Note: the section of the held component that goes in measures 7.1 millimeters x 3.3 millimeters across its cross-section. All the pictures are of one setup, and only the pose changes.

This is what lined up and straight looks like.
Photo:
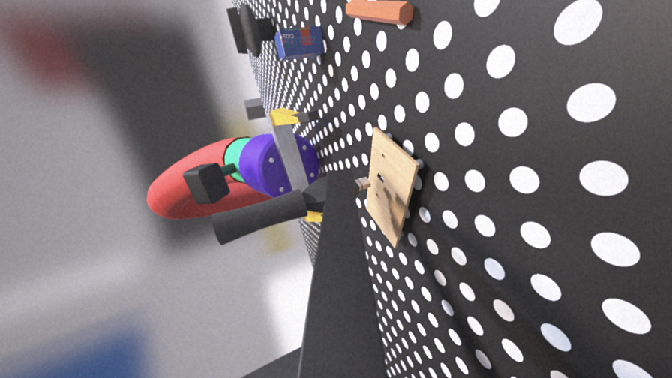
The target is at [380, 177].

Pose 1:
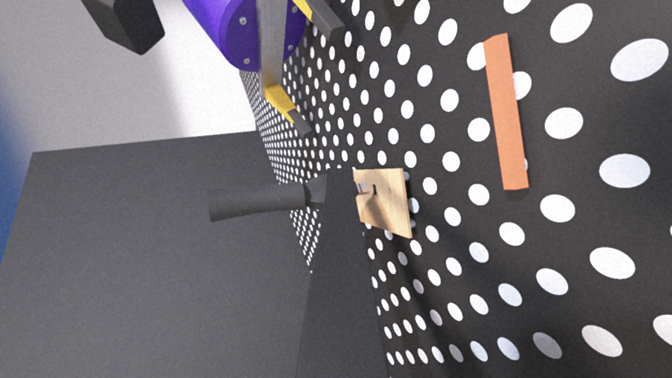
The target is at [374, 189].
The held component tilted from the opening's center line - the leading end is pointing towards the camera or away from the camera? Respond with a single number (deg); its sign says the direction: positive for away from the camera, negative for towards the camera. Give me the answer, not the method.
-2
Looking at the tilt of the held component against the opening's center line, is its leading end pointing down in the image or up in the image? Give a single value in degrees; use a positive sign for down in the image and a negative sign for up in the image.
7
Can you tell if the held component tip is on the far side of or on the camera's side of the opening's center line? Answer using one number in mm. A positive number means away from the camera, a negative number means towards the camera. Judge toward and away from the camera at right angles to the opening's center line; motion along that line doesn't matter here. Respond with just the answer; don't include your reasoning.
-5.0
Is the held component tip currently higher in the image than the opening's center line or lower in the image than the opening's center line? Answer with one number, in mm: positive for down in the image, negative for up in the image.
-2.1
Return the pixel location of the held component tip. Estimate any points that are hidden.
[367, 187]
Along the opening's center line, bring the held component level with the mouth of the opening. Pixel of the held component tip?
[378, 185]

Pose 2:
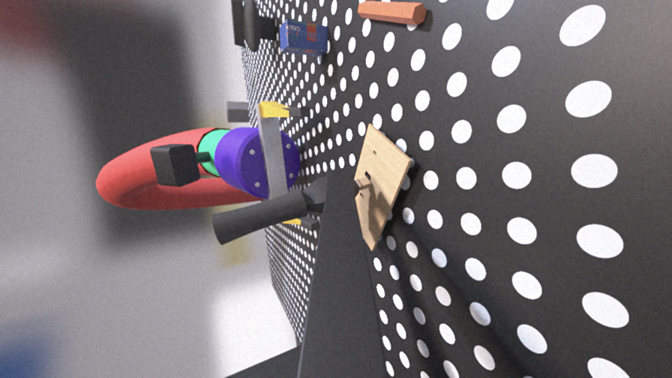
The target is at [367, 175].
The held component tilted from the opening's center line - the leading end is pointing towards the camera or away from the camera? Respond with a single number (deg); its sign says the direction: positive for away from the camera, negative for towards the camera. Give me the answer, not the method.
-7
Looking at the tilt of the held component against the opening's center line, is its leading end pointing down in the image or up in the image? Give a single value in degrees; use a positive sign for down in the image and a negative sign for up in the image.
-9
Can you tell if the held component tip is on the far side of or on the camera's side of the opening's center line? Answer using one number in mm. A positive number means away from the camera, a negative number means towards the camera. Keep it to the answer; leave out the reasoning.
-1.3
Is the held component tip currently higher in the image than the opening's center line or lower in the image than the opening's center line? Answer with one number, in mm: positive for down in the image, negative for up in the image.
3.5
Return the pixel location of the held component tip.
[368, 181]
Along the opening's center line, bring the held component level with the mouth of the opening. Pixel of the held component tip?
[369, 181]

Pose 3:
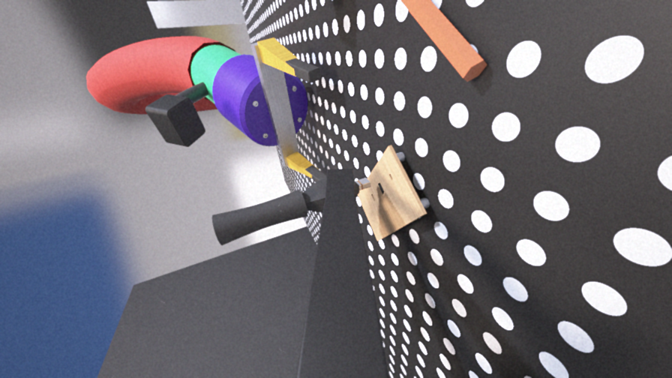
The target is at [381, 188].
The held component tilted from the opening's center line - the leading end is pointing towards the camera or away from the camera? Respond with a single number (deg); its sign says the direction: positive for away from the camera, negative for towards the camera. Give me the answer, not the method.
0
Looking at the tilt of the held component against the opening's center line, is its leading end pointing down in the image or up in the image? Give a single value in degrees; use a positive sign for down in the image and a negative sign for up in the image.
-1
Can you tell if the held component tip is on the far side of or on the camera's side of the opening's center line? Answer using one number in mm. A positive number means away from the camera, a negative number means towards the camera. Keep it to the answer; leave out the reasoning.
1.2
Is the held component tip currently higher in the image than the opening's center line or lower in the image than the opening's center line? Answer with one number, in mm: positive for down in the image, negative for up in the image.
-5.9
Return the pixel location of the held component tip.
[368, 181]
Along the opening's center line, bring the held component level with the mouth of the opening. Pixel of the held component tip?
[377, 179]

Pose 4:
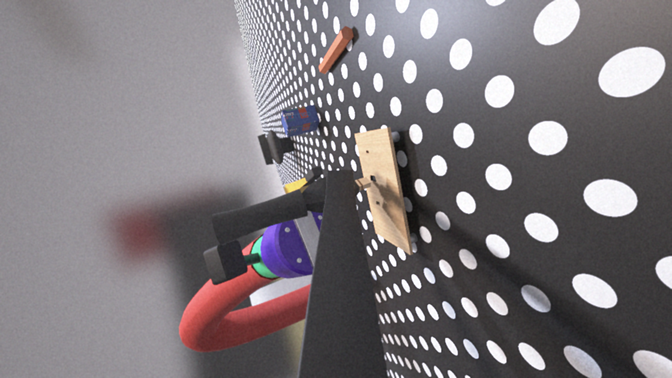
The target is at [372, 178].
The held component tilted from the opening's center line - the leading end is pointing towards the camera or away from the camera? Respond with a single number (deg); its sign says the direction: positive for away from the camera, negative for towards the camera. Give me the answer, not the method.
0
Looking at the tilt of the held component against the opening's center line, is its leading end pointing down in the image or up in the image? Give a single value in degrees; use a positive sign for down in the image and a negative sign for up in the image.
0
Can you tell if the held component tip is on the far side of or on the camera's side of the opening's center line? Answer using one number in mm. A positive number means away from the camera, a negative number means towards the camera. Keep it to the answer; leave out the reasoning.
1.2
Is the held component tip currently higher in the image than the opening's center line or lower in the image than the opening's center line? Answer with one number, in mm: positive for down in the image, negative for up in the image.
1.1
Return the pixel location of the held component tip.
[368, 181]
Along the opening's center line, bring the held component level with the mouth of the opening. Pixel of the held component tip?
[372, 180]

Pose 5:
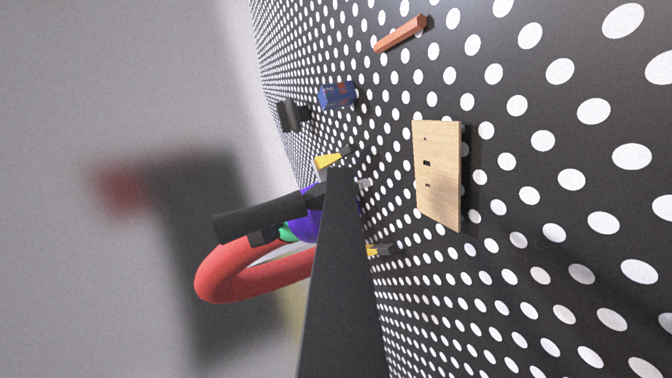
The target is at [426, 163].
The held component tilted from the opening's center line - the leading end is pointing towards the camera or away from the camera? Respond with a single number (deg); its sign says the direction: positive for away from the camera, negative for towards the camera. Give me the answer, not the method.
0
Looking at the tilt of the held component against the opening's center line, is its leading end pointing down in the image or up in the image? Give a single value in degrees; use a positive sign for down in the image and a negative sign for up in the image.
0
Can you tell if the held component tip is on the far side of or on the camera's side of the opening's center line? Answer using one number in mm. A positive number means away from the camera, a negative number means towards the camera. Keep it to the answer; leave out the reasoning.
0.0
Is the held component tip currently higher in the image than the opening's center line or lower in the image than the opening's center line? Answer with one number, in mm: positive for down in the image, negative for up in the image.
0.0
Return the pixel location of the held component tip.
[368, 181]
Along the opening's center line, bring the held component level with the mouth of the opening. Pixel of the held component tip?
[426, 163]

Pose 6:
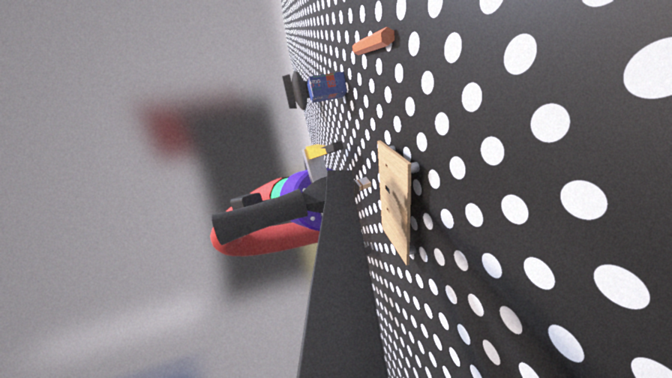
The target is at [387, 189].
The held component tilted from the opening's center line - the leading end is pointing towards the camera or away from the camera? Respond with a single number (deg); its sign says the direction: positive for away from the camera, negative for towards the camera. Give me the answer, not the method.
9
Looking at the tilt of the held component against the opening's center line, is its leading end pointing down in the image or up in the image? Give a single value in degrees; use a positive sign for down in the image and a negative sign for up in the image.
-4
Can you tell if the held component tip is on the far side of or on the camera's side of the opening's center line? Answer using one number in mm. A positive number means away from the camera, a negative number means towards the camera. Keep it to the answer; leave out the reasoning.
-3.7
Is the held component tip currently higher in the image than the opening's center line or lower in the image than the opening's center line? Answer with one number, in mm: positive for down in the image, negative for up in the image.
-7.1
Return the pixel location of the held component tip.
[368, 181]
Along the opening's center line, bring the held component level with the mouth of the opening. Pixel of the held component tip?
[386, 177]

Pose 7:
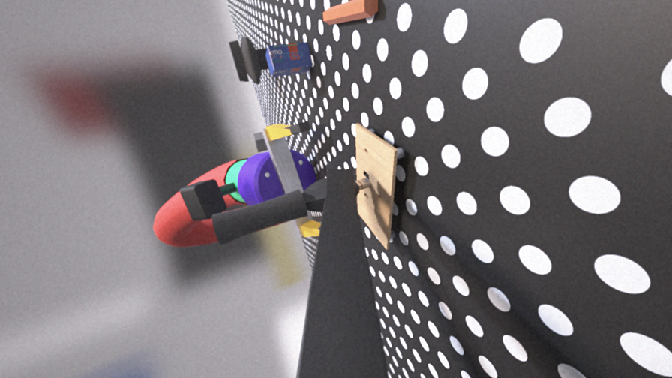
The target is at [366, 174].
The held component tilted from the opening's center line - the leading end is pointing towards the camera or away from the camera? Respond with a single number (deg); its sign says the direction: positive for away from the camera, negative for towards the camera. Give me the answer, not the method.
0
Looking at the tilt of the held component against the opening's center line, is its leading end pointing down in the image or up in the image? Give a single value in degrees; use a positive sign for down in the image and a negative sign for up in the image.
0
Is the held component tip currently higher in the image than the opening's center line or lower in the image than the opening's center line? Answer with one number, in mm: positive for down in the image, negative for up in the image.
4.4
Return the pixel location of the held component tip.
[368, 181]
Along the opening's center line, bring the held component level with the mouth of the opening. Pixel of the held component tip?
[368, 181]
